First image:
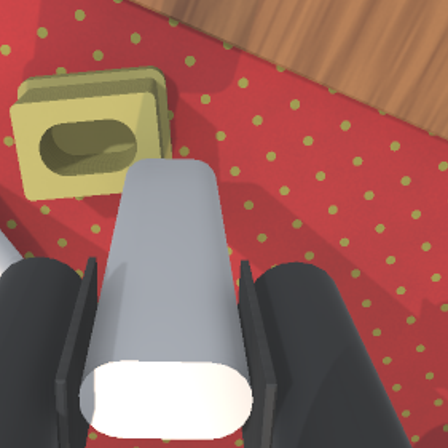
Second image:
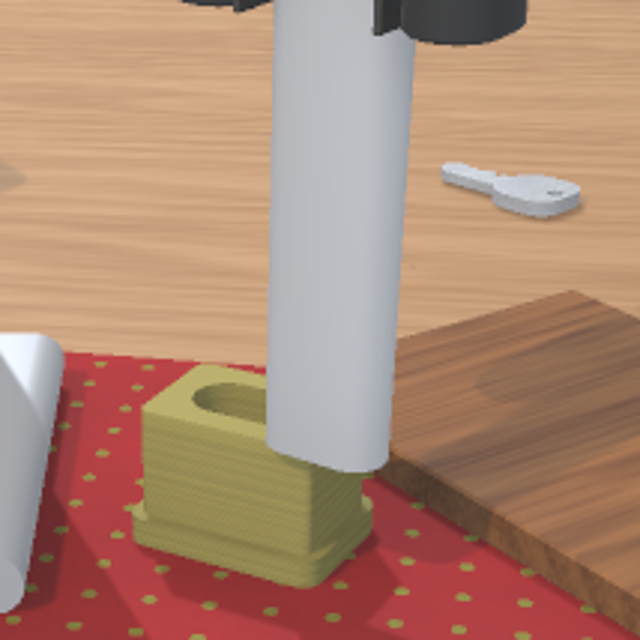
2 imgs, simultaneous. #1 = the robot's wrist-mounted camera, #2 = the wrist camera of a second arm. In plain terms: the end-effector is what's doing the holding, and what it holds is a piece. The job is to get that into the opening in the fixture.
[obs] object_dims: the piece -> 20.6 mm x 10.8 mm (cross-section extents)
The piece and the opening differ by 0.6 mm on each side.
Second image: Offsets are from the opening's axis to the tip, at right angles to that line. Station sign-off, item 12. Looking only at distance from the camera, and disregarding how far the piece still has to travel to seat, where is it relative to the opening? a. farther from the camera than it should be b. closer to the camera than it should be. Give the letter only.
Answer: b
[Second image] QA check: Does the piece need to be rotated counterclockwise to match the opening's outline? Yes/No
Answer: Yes
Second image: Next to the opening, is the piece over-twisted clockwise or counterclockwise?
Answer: clockwise
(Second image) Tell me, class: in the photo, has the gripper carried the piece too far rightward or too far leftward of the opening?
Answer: It has carried it too far rightward.
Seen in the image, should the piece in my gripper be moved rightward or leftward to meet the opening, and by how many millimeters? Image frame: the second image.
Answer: Leftward, 11.7 mm
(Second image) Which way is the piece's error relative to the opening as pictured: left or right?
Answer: Right
